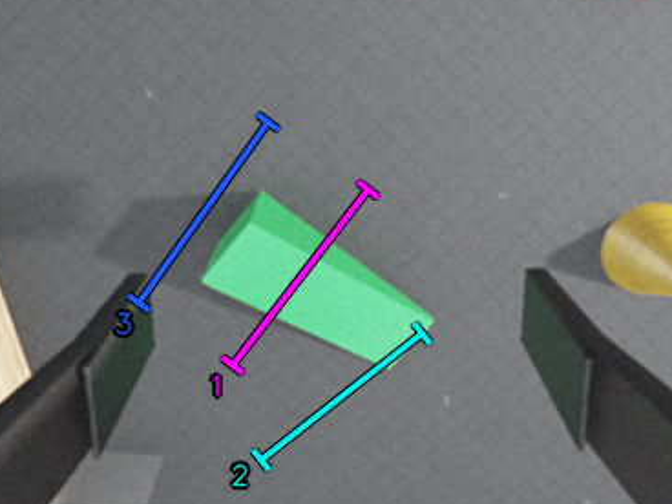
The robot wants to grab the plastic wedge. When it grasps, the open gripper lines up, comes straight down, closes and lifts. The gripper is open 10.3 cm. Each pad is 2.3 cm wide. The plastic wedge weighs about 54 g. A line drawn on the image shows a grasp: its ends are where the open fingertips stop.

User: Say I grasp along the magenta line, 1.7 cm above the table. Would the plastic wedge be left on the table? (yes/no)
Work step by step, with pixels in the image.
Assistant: Open fingertips: (232, 365) and (368, 189)
Way in: clear.
The fingers overlap it by 0.9 cm from their tips.
Width at the pads: 3.3 cm
Once gripped, the pads press on it head-on.
Weight: about 54 g
Center of mass: (302, 276), 0.3 cm horizontally from the middle of where it's gripped
The pads can hold that.
Answer: no
